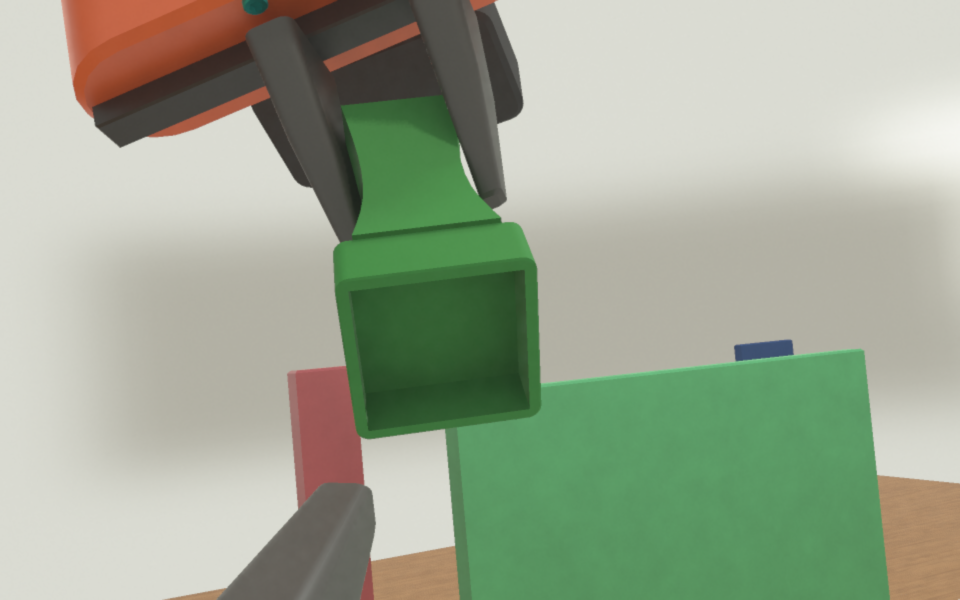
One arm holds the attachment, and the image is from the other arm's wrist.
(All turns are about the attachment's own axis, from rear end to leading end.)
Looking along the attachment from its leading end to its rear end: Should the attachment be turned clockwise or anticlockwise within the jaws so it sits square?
Anticlockwise
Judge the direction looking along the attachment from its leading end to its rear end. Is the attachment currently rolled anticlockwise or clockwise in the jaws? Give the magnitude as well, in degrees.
Clockwise, 18 degrees
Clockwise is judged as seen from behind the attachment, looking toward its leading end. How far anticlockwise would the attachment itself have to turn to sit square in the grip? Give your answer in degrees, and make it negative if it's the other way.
-18
